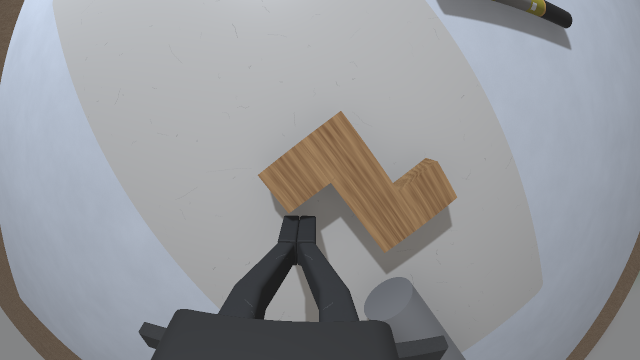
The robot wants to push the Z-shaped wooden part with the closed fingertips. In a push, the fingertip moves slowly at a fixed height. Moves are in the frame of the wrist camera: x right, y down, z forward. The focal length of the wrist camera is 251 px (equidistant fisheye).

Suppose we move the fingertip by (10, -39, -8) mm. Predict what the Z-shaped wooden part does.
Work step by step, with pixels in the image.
The push goes from (300, 227) to (317, 159).
In the image, it goes mostly up.
The center of mass is at (363, 183).
The push's line passes left of the center of mass.
Pushing up, left of the center of mass, turns it clockwise.
Answer: It slides, and turns clockwise by about 30° (seen from above).
